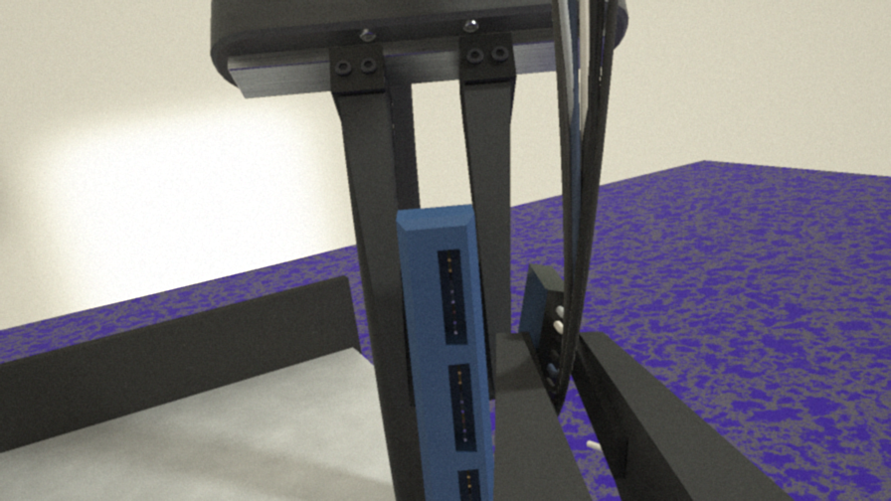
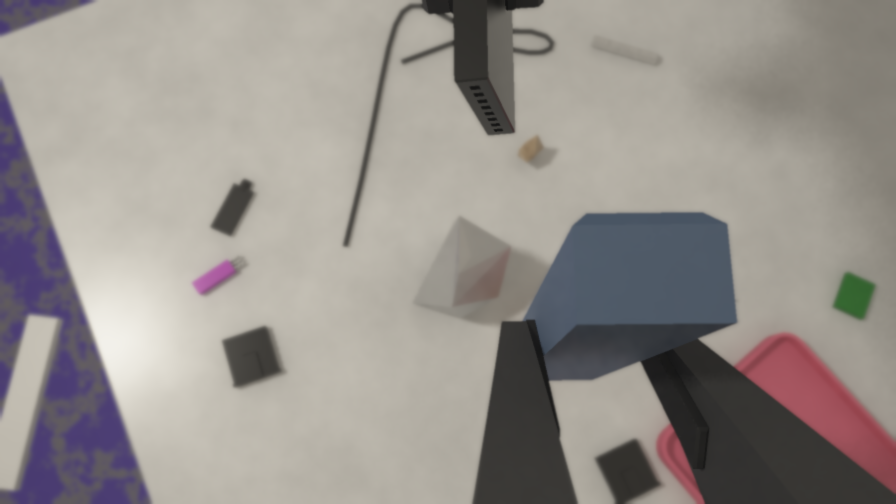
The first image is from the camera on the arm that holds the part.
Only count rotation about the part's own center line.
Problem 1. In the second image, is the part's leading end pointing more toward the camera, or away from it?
Toward
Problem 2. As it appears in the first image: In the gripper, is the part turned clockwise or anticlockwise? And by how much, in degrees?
8 degrees clockwise
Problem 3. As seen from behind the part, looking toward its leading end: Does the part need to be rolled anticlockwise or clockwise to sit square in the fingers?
Anticlockwise
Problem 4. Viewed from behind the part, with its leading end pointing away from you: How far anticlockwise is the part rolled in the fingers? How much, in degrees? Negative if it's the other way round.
-8
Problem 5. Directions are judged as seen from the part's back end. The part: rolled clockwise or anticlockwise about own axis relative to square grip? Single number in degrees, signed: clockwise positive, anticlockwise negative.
8
